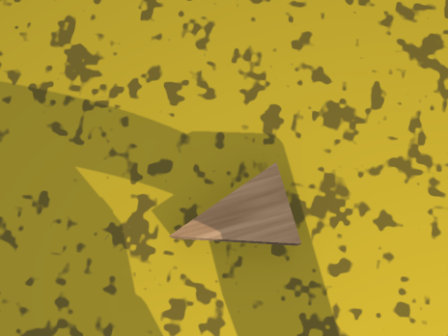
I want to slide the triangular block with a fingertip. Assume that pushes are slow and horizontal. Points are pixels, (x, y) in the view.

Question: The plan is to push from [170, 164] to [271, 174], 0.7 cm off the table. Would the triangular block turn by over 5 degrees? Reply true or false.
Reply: true
